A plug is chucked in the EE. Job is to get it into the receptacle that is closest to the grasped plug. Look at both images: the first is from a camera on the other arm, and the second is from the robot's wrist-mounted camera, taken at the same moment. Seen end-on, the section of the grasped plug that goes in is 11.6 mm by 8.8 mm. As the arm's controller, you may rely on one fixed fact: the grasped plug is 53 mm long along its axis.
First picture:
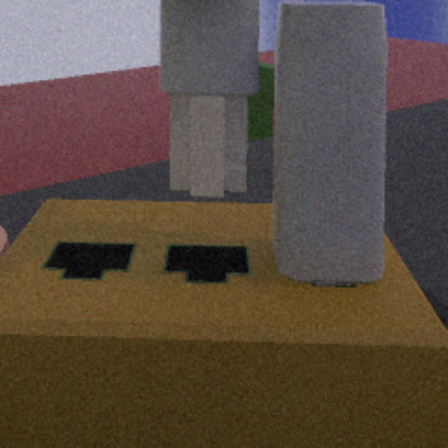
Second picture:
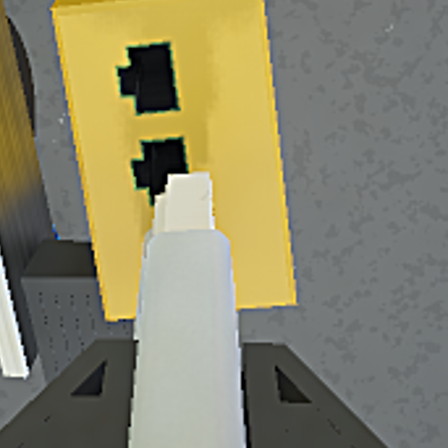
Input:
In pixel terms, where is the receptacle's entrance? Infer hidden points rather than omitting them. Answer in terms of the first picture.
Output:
[207, 258]

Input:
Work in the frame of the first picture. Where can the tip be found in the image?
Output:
[208, 182]

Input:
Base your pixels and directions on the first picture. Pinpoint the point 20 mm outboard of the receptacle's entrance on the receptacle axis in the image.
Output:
[208, 125]

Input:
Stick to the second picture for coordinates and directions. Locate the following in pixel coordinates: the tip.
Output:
[192, 205]

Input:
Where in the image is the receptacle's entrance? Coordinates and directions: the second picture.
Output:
[166, 171]

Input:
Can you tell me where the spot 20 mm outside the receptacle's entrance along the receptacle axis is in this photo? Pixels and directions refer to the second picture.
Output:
[161, 253]

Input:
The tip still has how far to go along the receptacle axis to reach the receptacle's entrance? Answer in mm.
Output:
9.6 mm

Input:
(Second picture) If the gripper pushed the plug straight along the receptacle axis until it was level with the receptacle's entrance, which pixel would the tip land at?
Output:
[192, 169]

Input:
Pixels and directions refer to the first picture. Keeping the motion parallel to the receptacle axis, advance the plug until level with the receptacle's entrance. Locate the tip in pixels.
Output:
[208, 242]

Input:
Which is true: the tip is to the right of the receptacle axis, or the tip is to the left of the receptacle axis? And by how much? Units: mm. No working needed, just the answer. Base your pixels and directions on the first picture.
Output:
0.2 mm right

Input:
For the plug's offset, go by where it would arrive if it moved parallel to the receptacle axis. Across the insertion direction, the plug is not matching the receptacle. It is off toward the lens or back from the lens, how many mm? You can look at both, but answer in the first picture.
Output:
Back from the lens, 4.5 mm.

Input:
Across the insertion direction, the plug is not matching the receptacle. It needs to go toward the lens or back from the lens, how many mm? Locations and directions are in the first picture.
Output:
Toward the lens, 4.5 mm.
